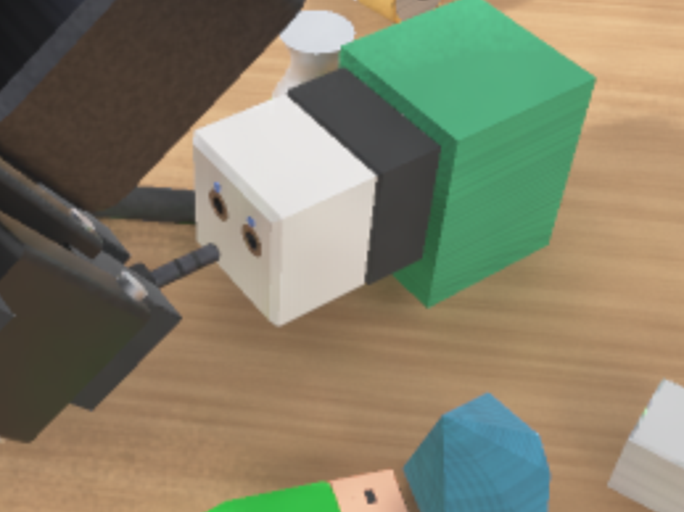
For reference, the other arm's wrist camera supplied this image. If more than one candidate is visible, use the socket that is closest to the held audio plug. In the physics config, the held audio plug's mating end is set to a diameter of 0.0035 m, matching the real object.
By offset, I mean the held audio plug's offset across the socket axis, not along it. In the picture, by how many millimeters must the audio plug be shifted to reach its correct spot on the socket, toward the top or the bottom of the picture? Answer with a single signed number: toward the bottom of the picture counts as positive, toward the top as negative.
+1 mm
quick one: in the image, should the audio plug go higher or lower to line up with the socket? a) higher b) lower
b
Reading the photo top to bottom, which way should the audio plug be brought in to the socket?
Toward the bottom
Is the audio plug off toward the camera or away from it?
toward
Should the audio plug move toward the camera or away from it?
away
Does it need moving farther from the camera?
Yes.
